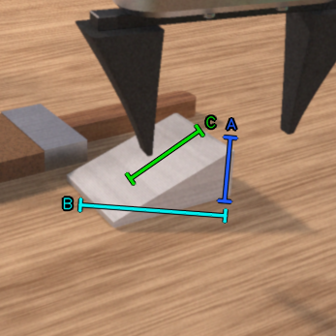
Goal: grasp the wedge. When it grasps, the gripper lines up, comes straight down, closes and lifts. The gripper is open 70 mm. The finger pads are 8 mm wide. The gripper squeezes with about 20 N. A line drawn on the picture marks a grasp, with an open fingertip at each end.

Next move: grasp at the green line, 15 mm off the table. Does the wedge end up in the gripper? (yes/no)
no
